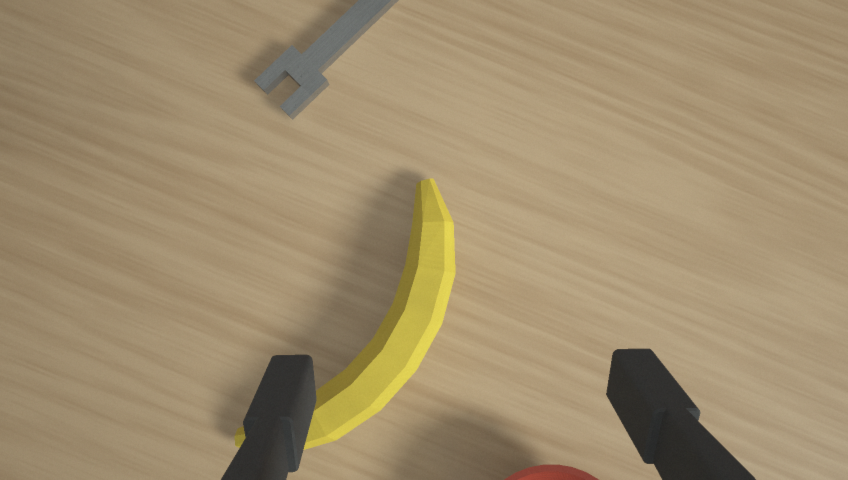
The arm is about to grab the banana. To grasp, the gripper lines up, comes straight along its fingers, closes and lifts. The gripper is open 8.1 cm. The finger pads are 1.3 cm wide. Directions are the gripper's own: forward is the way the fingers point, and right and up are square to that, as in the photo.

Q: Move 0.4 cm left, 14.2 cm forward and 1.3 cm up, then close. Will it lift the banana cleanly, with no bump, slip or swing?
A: No

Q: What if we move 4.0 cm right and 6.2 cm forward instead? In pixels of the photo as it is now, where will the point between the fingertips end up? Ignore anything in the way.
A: (549, 275)

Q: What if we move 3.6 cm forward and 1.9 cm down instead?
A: (451, 357)

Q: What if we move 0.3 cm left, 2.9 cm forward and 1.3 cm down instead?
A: (445, 354)

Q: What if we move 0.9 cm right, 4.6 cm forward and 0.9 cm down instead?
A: (473, 319)

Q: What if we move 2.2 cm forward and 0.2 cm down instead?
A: (455, 338)
